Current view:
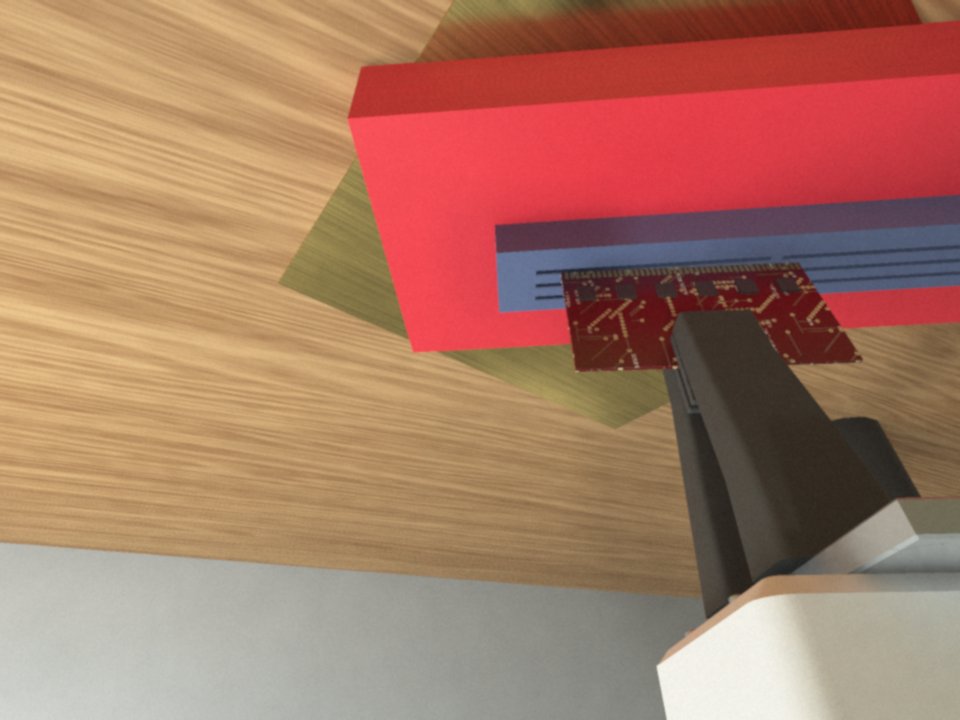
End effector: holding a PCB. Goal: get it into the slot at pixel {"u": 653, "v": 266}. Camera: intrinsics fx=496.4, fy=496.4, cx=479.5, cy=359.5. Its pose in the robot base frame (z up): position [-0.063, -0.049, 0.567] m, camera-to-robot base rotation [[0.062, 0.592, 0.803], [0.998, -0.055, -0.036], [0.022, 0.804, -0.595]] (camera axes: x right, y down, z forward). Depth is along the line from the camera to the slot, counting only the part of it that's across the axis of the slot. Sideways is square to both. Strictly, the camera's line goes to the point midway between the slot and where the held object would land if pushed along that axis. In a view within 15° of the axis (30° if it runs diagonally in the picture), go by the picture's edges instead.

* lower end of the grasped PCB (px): (677, 268)
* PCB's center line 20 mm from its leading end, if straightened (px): (692, 308)
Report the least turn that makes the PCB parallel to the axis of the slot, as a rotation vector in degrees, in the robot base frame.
[-2, 5, 0]
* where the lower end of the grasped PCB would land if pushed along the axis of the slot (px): (676, 266)
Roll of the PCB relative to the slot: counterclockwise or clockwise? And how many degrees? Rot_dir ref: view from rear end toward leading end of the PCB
counterclockwise, 0.1 degrees
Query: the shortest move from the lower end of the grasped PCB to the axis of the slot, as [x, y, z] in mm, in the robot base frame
[-0.7, -8.8, 0.0]
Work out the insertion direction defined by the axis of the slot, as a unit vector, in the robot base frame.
[0.00, 0.00, -1.00]
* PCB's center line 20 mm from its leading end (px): (691, 304)
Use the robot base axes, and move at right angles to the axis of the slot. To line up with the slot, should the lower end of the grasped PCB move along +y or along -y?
-y
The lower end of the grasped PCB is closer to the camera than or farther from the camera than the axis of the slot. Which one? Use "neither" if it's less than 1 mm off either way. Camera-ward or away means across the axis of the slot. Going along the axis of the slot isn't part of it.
farther
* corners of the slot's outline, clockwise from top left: (541, 271), (768, 257), (766, 261), (541, 275)
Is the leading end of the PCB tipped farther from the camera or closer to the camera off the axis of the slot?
farther
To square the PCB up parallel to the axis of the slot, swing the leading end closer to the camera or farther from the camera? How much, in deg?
closer, 5.3 degrees
